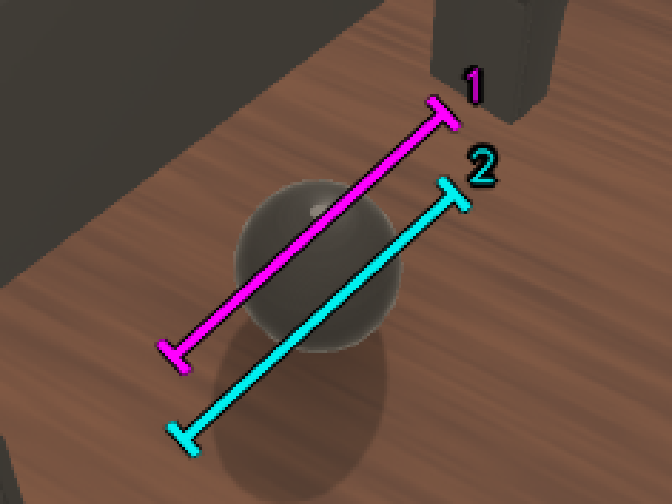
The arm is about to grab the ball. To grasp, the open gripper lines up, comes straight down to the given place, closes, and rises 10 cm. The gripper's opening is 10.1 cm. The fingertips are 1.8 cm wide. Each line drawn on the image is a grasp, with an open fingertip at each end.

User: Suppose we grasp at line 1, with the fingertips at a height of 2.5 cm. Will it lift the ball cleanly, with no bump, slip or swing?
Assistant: Yes
